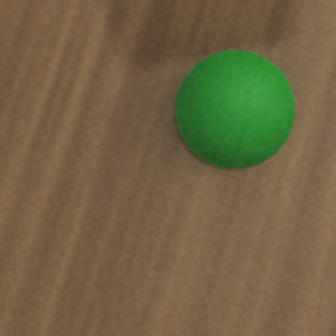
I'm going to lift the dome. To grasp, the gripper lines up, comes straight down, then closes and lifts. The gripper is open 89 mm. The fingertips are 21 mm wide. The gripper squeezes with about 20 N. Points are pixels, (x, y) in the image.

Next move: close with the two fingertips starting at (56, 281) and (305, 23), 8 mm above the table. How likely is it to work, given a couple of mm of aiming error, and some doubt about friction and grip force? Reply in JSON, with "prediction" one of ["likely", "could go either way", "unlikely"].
{"prediction": "could go either way"}
